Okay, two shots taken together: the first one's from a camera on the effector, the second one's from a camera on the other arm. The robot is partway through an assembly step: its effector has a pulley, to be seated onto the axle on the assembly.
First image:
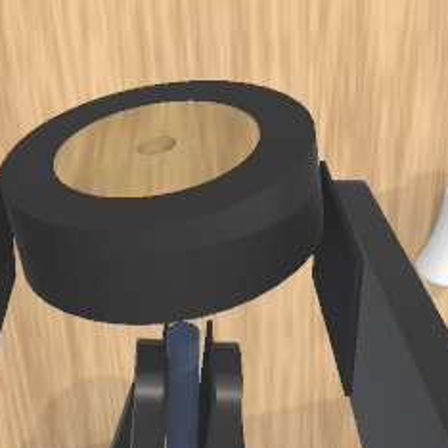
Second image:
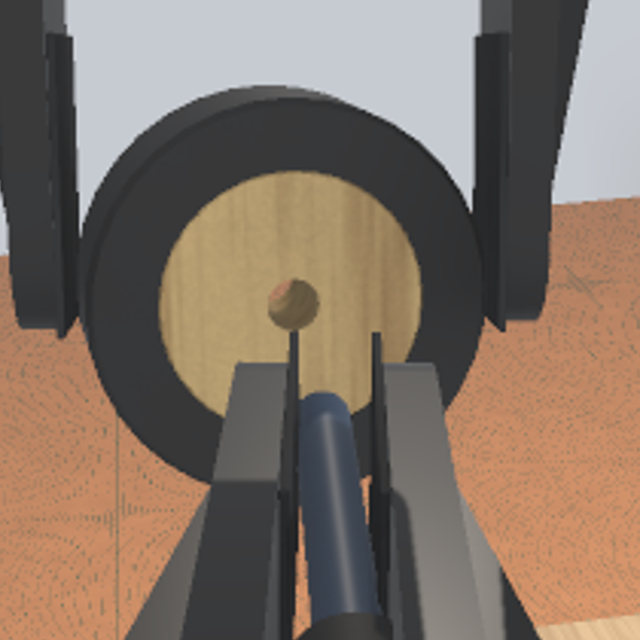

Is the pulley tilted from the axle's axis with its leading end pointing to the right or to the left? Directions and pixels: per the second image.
Right

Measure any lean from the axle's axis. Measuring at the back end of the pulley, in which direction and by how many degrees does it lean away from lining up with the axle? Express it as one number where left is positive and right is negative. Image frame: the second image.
+10°

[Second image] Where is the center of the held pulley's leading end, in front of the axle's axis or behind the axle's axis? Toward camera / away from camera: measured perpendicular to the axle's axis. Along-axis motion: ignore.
In front

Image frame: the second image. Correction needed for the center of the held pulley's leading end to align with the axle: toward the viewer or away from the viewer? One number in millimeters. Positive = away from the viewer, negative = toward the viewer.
3.1

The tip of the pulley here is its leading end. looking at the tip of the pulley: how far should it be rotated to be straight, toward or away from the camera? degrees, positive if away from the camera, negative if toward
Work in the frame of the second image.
+7°

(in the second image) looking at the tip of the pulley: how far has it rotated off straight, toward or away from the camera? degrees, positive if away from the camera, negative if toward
-7°

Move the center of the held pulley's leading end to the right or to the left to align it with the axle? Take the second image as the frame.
Right
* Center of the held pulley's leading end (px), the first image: x=173, y=235
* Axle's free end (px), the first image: x=183, y=333
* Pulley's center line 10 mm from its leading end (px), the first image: x=162, y=180
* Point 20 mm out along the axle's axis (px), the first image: x=185, y=245
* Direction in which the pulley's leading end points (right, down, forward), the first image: [0.15, 0.87, 0.46]
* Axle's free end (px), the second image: x=321, y=417
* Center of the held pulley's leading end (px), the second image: x=293, y=305
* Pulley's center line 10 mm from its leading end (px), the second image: x=276, y=286
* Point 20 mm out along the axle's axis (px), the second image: x=312, y=341
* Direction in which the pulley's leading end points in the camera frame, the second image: [0.25, 0.24, -0.94]
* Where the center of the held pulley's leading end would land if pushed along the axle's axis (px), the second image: x=302, y=392
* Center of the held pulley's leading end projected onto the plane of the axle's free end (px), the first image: x=172, y=345

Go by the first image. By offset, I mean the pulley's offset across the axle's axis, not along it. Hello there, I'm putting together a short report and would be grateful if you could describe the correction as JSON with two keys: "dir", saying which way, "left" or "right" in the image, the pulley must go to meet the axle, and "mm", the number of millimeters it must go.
{"dir": "right", "mm": 1.9}

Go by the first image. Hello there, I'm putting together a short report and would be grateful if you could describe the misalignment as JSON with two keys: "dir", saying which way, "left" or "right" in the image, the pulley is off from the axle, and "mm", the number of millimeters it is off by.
{"dir": "left", "mm": 1.9}

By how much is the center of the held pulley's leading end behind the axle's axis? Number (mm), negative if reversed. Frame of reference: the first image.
-2.9

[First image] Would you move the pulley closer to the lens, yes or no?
No
